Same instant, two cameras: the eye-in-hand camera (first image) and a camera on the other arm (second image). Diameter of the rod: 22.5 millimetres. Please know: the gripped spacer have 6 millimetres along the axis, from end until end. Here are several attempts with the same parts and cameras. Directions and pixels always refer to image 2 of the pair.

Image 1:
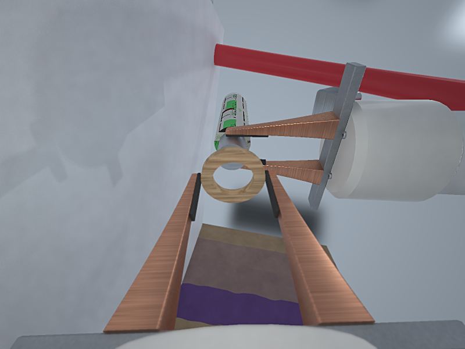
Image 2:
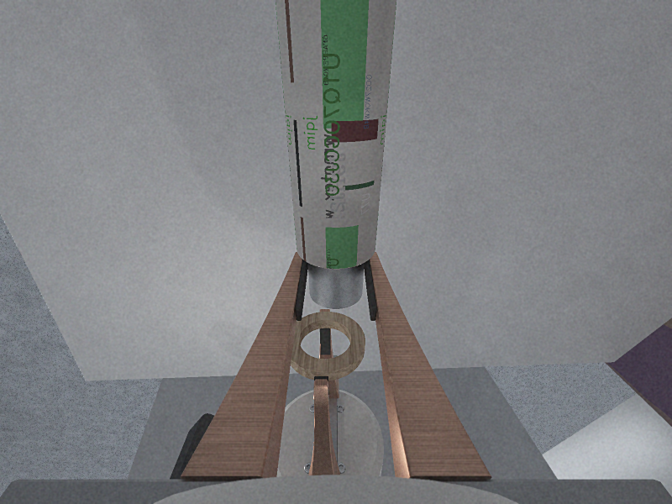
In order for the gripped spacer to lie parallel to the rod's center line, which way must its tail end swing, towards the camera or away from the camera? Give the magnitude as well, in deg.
3 degrees away

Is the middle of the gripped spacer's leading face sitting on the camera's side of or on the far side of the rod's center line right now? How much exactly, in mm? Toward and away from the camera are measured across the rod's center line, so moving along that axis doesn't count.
2 mm to the camera's side

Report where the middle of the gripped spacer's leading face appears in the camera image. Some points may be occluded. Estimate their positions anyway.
(325, 337)

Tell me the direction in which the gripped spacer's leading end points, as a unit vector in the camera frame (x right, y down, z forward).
[0.00, -0.88, -0.48]

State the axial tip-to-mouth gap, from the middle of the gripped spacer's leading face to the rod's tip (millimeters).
27

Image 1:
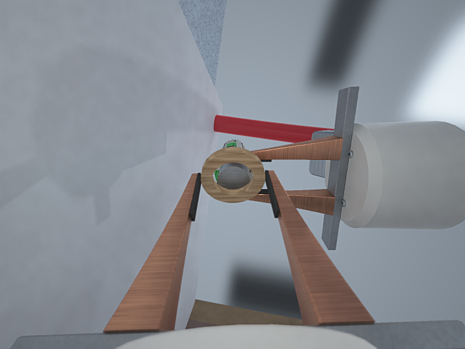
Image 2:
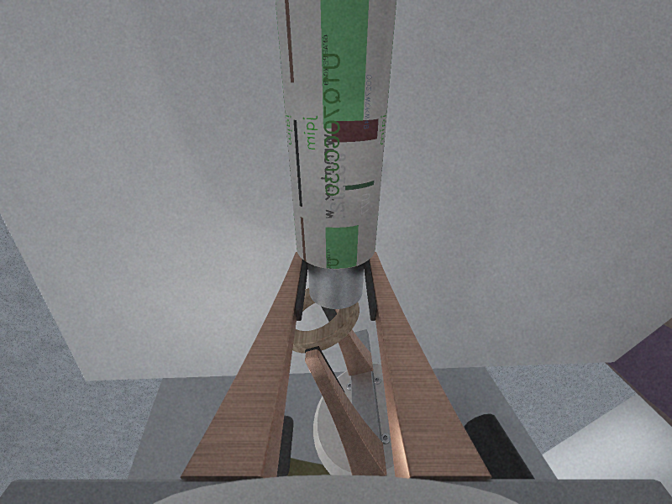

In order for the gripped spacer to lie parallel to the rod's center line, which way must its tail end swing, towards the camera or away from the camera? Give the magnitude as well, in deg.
2 degrees away

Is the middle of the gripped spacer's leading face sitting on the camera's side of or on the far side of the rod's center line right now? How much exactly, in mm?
0 mm

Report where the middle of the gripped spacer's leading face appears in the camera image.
(315, 309)

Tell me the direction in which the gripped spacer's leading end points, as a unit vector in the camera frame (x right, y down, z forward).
[-0.34, -0.81, -0.47]

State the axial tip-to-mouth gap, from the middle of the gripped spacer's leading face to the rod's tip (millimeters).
11
